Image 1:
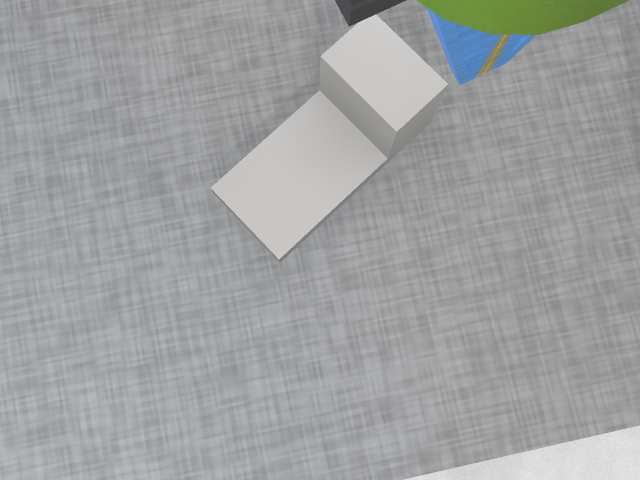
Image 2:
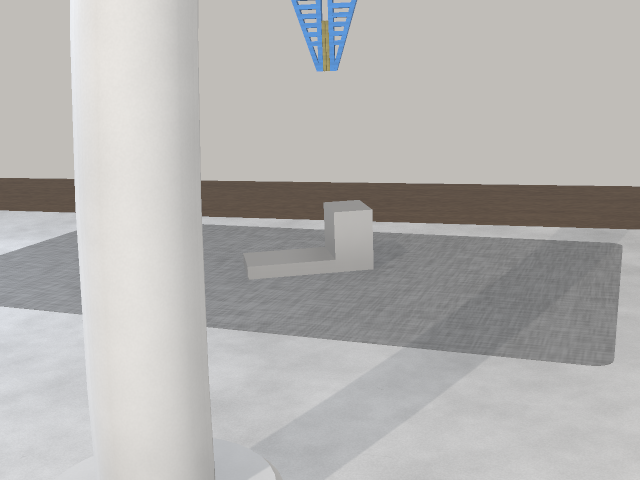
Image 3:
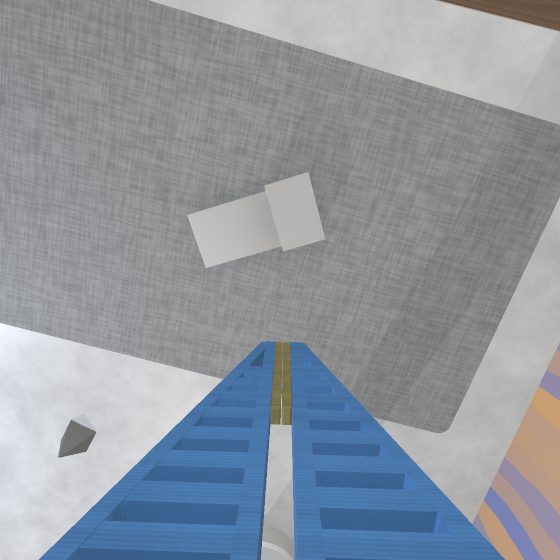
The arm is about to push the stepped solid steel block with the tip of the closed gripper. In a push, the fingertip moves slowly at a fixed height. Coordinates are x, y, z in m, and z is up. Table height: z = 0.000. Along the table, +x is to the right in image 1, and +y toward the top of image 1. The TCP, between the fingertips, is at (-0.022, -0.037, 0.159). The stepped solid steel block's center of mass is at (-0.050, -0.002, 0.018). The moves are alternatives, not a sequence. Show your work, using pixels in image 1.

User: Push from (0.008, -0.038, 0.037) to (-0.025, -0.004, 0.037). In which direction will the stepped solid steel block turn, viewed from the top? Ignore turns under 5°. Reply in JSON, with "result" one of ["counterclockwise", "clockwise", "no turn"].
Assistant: Center of mass: (352, 119)
Path: (487, 184) to (410, 109)
Looking along the push, its line passes 0.017 m right of the center of mass.
Pushing on the right turns it counterclockwise.
Answer: {"result": "counterclockwise"}

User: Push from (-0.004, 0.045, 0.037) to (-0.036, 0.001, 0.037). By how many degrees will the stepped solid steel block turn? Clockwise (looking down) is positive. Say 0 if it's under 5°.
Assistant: Center of mass: (352, 119)
Path: (455, 6) to (384, 98)
Looking along the push, its line passes 0.009 m left of the center of mass.
Pushing on the left turns it clockwise.
Answer: 9
